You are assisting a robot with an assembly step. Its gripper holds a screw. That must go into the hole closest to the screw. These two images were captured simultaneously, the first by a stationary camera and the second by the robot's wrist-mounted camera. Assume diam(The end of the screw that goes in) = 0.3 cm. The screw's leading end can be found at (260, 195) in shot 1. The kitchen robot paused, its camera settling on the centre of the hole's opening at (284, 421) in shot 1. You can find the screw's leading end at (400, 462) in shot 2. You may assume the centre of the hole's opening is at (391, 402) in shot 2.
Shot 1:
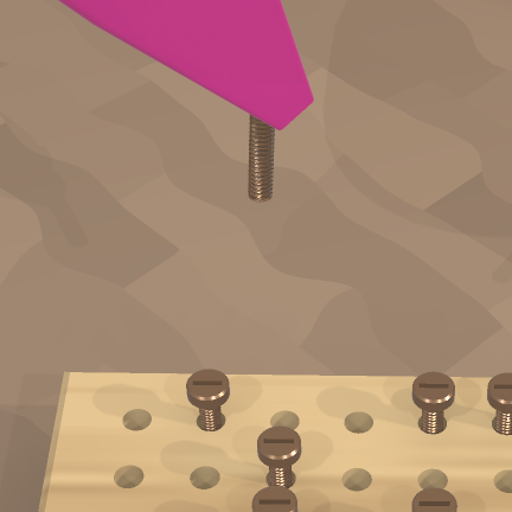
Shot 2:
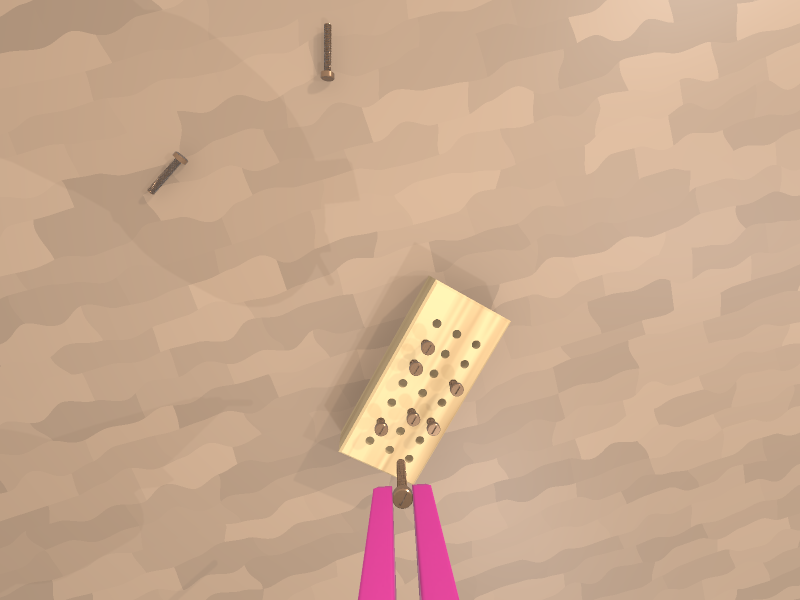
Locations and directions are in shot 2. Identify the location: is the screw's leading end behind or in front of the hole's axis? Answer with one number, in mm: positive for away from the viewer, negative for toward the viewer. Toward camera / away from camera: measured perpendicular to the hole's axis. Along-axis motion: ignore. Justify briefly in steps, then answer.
Shot 2: leading end at (400, 462), hole at (391, 402)
Shot 1: leading end at (260, 195), hole at (284, 421)
Let g be the gap along the axis, d the offset away from shot 2's camera, and s the offset to the right in shot 2
s ≈ -0.2 mm
In shot 2 it looks 19.2 mm out along the axis: 0.42 g + 0.91 d = 19.2
In shot 1 it looks 27.0 mm out along the axis: 0.66 g - 0.4 d - 0.63 s = 27.0
Solving: g = 41.8 mm, d = 1.8 mm
Answer: 1.8

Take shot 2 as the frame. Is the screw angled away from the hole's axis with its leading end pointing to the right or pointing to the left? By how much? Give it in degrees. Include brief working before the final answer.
Leading end at (400, 462)
20 mm back along its center line: (402, 499)
If it were straight, that would be at (407, 506)
The difference has a component of 3.9 px to the left
At about 3.67 px/mm, that's 3.9 / 3.67 = 1.1 mm
Its back end leans asin(1.1 / 20) = 3° that way, so its leading end points to the right
Answer: Right, 3 degrees

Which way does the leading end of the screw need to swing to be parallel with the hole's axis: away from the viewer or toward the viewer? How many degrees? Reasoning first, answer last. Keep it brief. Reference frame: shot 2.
If it were straight, the screw would be seen about 33° from end-on
It's seen about 27° from end-on
Its back end leans 33 - 27 = 6° toward the viewer, so its leading end points away from the viewer
Answer: Toward, 6 degrees
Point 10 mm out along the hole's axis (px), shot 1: (282, 371)
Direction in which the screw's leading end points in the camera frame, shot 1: [-0.08, 0.78, 0.62]
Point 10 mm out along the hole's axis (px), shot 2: (393, 413)
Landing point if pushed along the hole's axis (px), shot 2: (391, 406)
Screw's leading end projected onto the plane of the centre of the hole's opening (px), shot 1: (273, 426)
